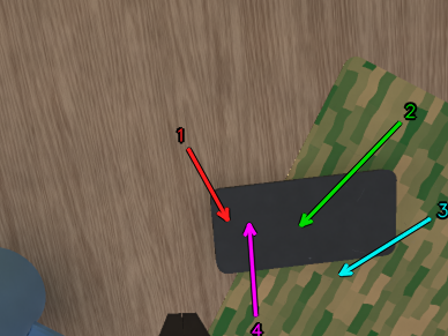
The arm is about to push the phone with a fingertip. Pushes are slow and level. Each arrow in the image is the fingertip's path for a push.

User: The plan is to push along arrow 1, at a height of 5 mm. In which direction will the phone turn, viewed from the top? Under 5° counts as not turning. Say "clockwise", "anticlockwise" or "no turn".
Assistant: anticlockwise
